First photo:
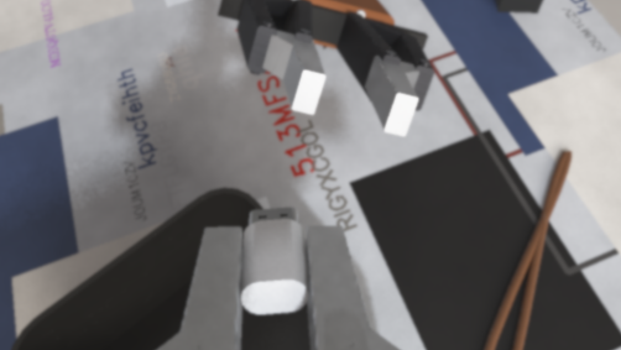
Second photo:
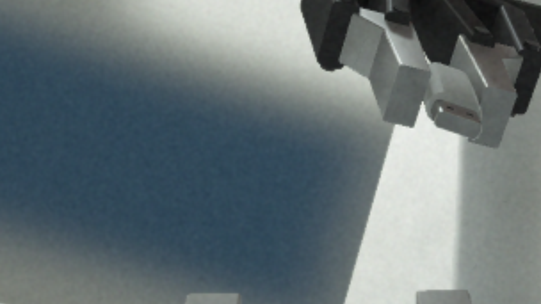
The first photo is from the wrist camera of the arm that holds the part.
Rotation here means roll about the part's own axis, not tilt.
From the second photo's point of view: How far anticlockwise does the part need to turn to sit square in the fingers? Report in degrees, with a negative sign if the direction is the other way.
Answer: 5
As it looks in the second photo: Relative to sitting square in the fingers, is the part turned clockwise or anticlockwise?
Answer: clockwise
